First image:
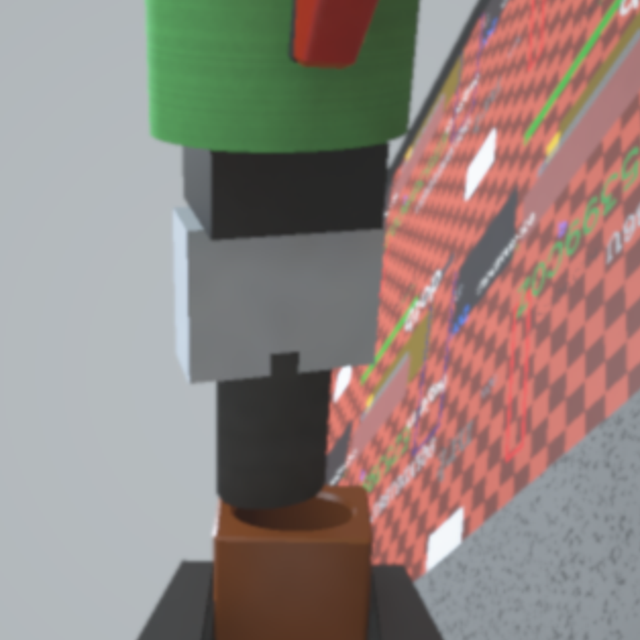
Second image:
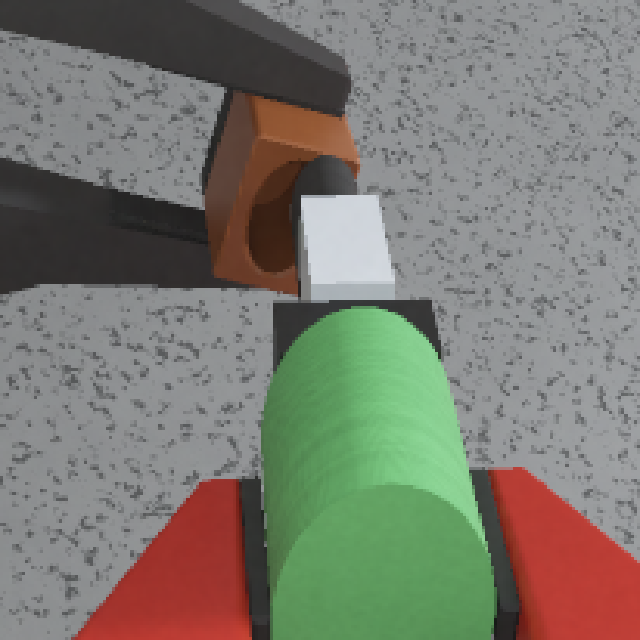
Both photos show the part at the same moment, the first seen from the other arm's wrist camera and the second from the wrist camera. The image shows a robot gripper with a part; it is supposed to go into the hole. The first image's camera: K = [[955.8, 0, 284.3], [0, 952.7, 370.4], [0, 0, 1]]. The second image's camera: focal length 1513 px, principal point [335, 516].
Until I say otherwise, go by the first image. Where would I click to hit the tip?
[271, 490]
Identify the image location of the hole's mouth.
[293, 509]
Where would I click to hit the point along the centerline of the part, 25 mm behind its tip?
[276, 326]
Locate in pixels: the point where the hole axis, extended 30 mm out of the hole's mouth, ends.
[296, 299]
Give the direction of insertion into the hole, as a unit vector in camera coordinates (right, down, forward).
[-0.01, 0.91, 0.41]
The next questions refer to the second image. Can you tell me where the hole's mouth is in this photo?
[286, 220]
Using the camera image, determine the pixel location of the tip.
[325, 208]
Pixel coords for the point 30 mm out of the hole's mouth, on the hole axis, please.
[314, 344]
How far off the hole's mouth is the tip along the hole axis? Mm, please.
0.4 mm
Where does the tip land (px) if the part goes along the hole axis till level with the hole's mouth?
[324, 206]
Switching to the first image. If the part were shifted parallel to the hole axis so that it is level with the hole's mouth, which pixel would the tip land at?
[271, 493]
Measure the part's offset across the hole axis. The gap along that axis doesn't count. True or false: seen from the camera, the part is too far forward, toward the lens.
False
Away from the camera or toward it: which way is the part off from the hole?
away
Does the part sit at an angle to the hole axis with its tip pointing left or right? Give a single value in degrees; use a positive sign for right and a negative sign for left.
-1
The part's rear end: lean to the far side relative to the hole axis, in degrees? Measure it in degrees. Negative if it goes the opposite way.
-3
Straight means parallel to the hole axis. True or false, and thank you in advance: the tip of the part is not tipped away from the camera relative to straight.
False
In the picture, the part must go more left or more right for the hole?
More right
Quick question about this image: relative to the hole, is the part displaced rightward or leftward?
It's displaced leftward.
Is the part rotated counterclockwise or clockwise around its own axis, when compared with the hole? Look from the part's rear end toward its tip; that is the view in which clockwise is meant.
counterclockwise
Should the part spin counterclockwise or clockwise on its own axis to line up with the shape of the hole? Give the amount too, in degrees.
clockwise, 17°
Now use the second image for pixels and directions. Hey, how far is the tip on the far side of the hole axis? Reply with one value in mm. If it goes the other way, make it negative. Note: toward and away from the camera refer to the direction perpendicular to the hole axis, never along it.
-0.6
